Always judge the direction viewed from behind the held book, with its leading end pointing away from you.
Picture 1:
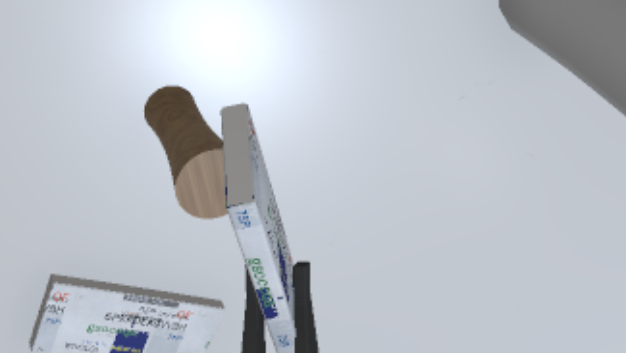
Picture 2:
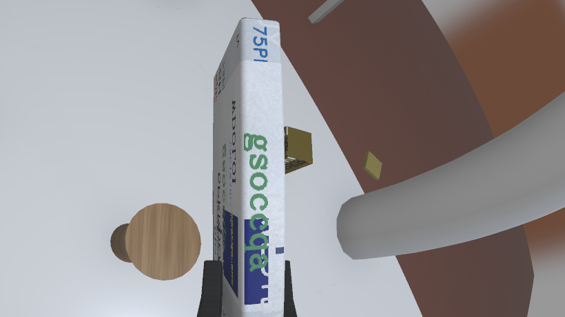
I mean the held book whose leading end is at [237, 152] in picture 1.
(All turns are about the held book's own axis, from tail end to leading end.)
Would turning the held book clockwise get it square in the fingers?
No
